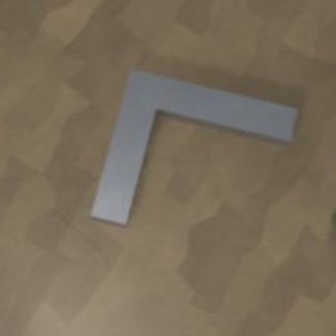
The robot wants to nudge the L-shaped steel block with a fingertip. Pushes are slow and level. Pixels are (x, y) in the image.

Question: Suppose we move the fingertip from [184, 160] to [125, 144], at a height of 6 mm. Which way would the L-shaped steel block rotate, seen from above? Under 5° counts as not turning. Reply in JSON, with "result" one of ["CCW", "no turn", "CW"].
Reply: {"result": "CW"}
